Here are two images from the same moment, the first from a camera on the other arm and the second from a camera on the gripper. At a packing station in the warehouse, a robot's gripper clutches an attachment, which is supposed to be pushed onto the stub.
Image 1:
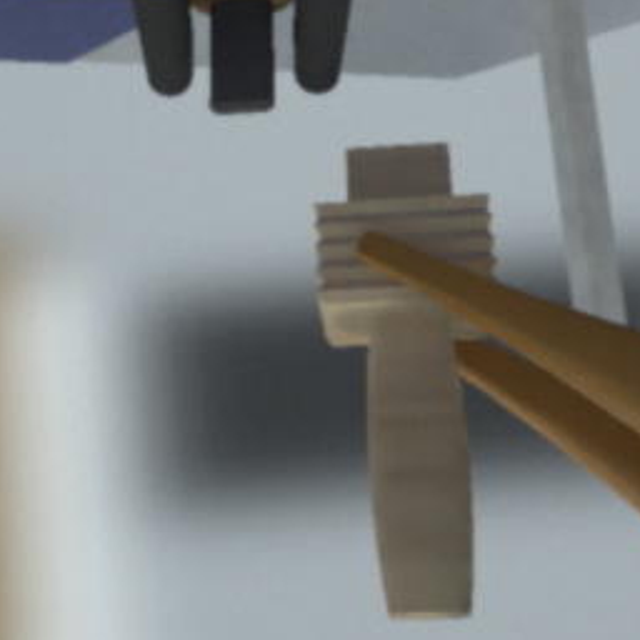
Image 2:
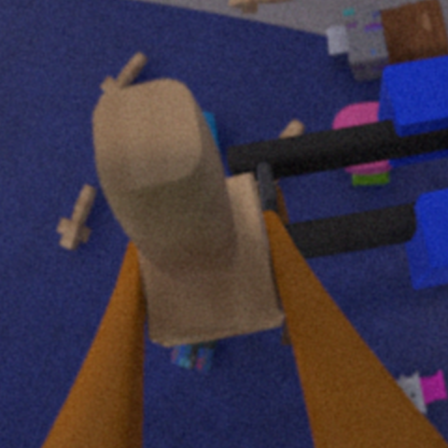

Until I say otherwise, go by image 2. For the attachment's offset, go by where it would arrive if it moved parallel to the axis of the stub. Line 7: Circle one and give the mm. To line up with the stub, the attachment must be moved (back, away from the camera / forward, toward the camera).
Back, away from the camera, 23 mm
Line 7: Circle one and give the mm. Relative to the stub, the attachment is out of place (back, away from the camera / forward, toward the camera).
Forward, toward the camera, 23 mm
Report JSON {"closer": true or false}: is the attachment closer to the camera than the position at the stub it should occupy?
{"closer": true}
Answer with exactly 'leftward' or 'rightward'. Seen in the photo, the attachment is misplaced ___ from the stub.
leftward
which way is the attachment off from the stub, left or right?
left
